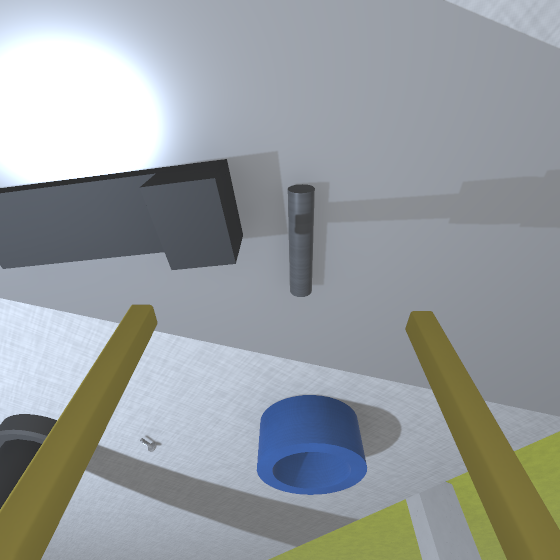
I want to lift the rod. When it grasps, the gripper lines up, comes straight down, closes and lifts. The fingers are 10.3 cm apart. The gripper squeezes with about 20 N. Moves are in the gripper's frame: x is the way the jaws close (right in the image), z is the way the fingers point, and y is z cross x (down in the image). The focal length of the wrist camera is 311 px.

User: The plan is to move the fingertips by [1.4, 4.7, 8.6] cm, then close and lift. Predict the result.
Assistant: It's held firmly, and lifts cleanly.

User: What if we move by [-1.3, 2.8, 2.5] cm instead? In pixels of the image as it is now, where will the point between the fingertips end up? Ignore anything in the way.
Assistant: [256, 324]

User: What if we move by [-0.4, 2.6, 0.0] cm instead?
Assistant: [270, 359]

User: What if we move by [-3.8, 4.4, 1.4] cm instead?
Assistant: [208, 359]

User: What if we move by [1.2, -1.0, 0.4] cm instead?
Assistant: [311, 293]

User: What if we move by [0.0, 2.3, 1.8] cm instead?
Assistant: [281, 327]

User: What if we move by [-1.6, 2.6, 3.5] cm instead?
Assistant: [252, 309]

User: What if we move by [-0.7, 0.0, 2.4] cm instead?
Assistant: [266, 282]

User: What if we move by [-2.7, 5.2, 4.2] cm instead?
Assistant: [237, 333]
